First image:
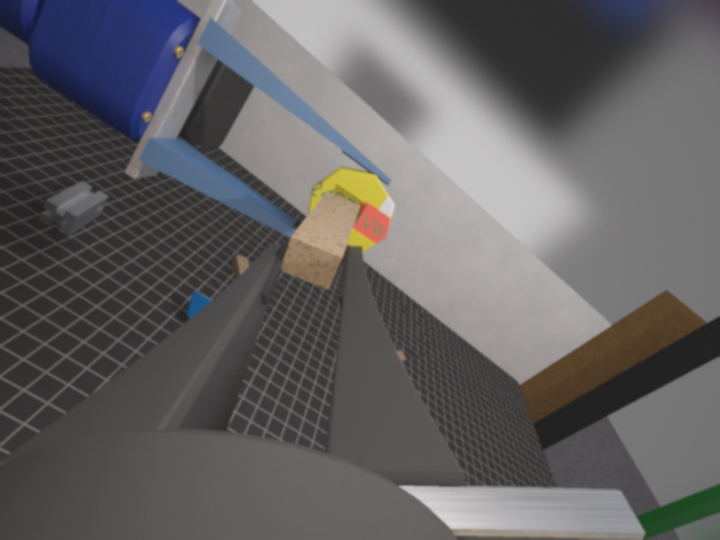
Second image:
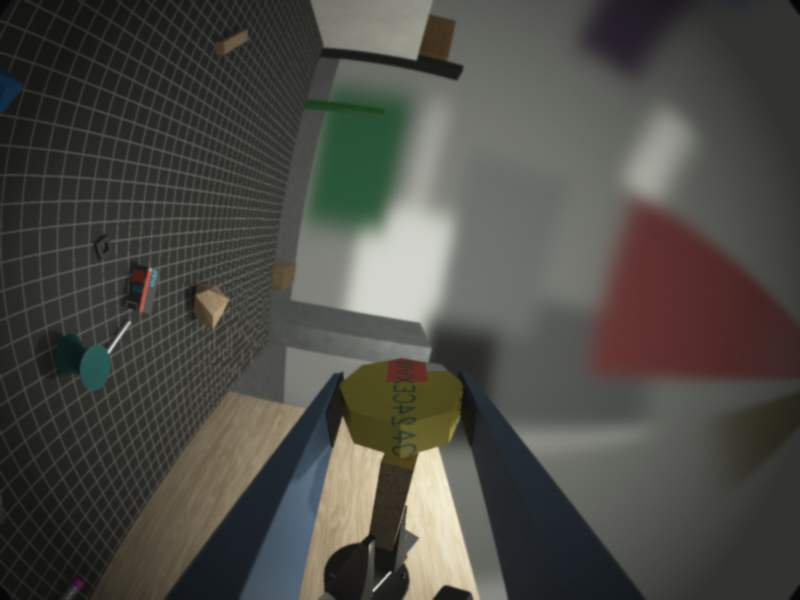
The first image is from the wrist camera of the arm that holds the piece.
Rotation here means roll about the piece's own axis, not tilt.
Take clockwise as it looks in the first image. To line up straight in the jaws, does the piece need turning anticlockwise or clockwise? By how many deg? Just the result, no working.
Anticlockwise, 21 degrees

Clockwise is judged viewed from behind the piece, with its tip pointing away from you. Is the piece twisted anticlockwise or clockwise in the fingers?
Clockwise

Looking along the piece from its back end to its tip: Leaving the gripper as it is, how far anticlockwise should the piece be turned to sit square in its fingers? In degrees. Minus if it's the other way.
21

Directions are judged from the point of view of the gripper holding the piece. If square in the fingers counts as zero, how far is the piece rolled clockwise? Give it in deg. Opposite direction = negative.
21
